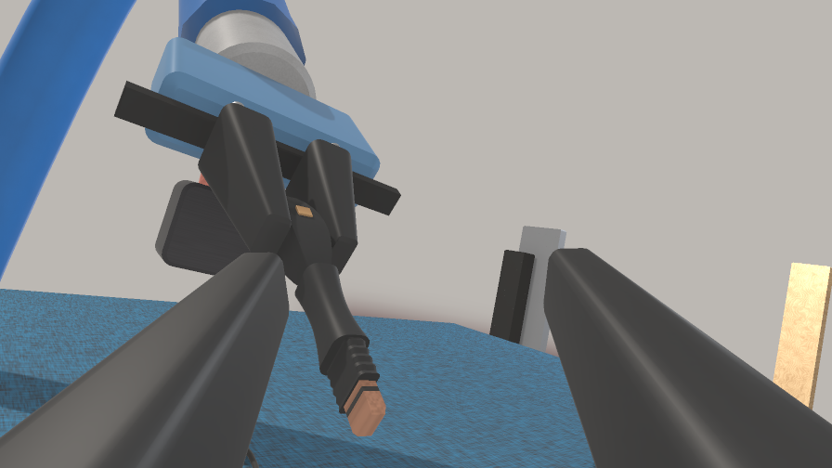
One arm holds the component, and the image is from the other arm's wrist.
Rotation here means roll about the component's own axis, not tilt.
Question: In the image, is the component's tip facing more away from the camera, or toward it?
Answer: toward
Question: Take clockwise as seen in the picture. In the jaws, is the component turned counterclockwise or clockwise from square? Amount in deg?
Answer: 5° counterclockwise
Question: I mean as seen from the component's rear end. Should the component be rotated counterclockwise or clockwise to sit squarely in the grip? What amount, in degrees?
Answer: 5° counterclockwise
